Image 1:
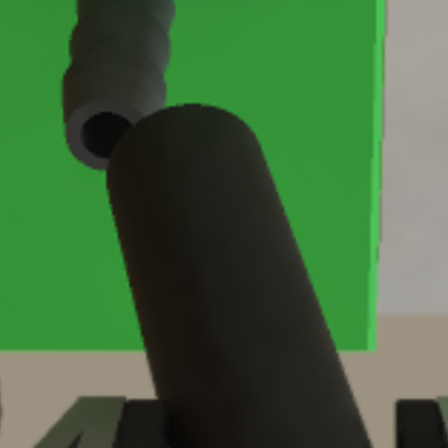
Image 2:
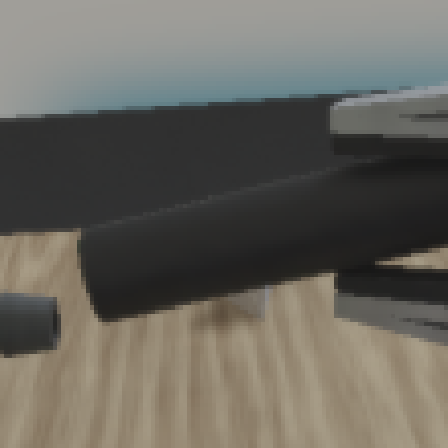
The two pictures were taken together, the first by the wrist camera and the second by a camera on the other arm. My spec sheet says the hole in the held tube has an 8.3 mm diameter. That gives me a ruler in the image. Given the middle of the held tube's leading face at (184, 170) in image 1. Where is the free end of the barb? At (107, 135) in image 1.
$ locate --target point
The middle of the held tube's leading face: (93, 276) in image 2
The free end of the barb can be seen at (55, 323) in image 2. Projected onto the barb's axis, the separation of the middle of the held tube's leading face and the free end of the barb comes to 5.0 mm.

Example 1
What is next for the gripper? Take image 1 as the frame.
Tilt the held tube's back end 11.5 degrees left, pivoting on its leading end. Shift the held tube 6 mm left and 1 mm farther from the camera. Then guide it straight on.
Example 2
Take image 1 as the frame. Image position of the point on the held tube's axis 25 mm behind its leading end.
(252, 393)
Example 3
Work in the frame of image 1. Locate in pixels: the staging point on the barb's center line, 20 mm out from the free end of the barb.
(84, 303)
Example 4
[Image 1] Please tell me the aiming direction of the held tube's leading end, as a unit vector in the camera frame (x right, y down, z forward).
[-0.20, -0.46, 0.86]
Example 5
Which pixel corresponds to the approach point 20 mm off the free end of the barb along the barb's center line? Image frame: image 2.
(226, 319)
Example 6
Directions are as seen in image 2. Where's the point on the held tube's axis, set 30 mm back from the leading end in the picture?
(354, 215)
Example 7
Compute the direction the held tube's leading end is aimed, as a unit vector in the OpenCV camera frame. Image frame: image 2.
[-0.94, 0.20, 0.26]
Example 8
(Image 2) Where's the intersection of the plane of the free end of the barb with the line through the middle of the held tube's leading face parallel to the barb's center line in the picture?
(50, 278)
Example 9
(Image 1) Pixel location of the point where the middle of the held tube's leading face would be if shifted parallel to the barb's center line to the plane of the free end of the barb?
(187, 132)
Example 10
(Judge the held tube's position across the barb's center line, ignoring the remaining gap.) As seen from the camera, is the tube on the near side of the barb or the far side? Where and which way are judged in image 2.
near
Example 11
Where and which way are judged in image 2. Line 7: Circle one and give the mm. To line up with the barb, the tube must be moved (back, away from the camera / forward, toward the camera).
Back, away from the camera, 2 mm
